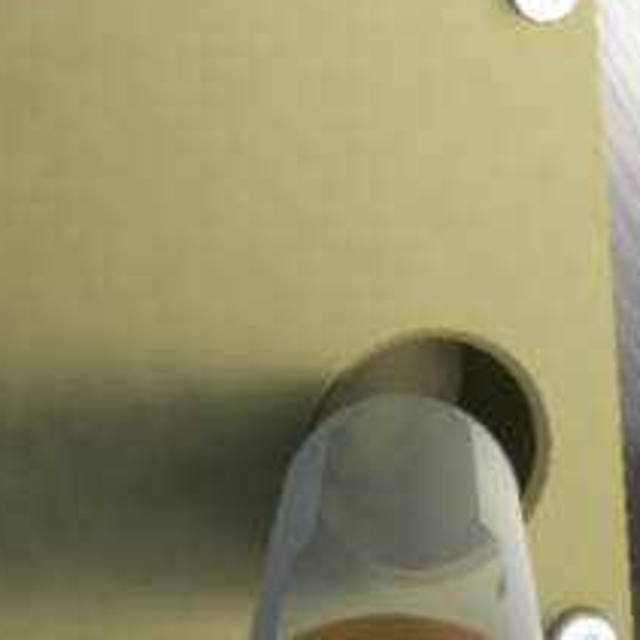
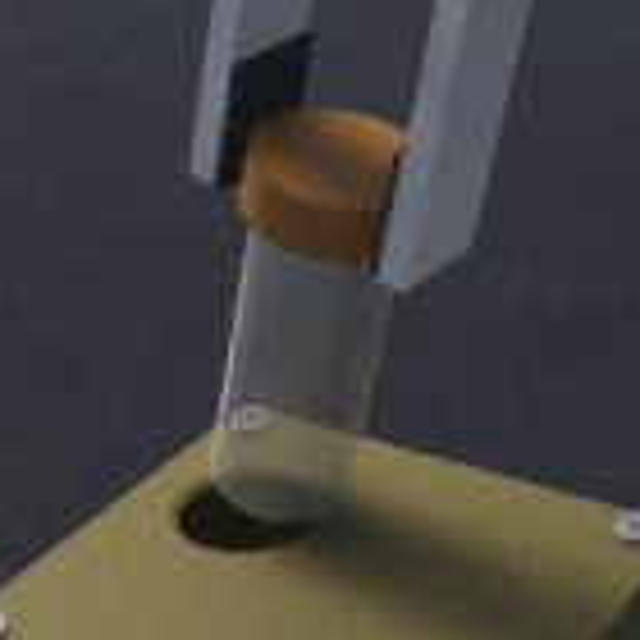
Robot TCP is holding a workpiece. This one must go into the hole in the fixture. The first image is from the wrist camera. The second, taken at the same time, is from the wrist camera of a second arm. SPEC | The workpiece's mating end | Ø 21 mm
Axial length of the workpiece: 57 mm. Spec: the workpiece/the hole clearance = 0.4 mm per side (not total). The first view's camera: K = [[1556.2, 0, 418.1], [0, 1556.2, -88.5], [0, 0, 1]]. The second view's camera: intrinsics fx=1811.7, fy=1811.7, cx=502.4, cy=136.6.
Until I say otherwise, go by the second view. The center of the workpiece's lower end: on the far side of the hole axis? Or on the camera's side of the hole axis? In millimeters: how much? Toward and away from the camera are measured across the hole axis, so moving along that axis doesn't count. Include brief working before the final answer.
The second view: tip at [279, 477], hole at [250, 507]
The first view: tip at [400, 509], hole at [429, 457]
Let g be the gap along the axis, d the offset away from the second view's camera, and s the offset to the right in the second view
s ≈ 4.6 mm
In the second view it looks 4.0 mm out along the axis: 0.85 g + 0.53 d - 0.01 s = 4.0
In the first view it looks 1.8 mm out along the axis: 0.43 g + 0.9 d + 0.08 s = 1.8
Solving: g = 5.4 mm, d = -1.0 mm
Answer: Camera's side, 1.0 mm

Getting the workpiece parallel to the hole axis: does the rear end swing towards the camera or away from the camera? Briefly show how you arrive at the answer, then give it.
If it were straight, the workpiece would be seen about 59° from end-on
It's seen about 49° from end-on
Its rear end leans 59 - 49 = 10° towards the camera, so its tip points away from the camera
Answer: Away

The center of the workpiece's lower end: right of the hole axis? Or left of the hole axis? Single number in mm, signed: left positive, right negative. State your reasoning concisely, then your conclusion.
Tip at [279, 477], hole at [250, 507]
Gap along the axis ≈ 5.3 mm
Pushed straight in, it lands at [281, 508]
Its miss has a component of 31.0 px right
Scale that way ≈ 6.72 px/mm
Offset = 31.0 / 6.72 = 4.6 mm
Answer: -4.6

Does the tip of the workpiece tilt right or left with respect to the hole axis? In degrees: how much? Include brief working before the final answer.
Tip at [279, 477]
50 mm back along its center line: [333, 200]
If it were straight, that would be at [262, 167]
The difference has a component of 67.5 px right
At about 7.31 px/mm, that's 67.5 / 7.31 = 9.2 mm
Its rear end leans asin(9.2 / 50) = 11° that way, so its tip points left
Answer: Left, 11°
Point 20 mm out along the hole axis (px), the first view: [496, 548]
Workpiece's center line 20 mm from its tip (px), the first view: [397, 611]
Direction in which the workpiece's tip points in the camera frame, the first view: [0.00, 0.00, 1.00]
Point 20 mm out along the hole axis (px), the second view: [243, 390]
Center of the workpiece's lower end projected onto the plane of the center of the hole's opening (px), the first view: [385, 486]
